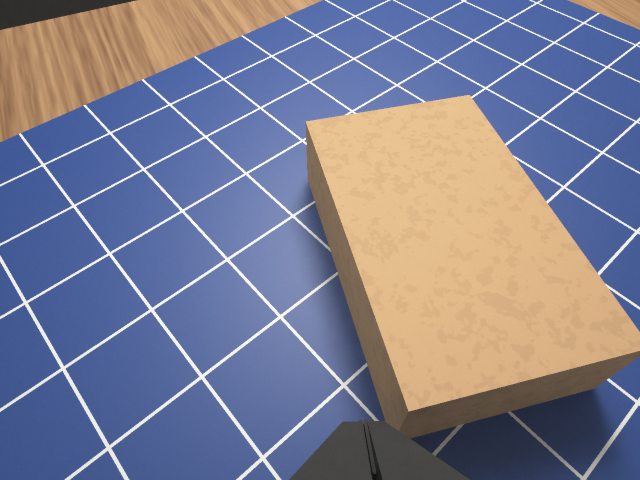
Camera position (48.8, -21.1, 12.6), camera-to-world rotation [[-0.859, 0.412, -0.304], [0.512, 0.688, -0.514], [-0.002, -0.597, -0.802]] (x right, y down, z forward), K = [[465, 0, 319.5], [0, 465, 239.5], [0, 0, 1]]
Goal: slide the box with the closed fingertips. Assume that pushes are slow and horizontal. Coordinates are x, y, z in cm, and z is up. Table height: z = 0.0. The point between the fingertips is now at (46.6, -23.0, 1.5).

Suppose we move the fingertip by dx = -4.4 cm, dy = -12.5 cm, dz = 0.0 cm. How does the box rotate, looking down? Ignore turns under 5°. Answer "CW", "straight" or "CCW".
straight

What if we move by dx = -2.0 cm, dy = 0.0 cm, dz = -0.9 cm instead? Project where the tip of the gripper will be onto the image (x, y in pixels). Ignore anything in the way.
(423, 400)

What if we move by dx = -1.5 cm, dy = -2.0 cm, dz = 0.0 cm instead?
(367, 332)
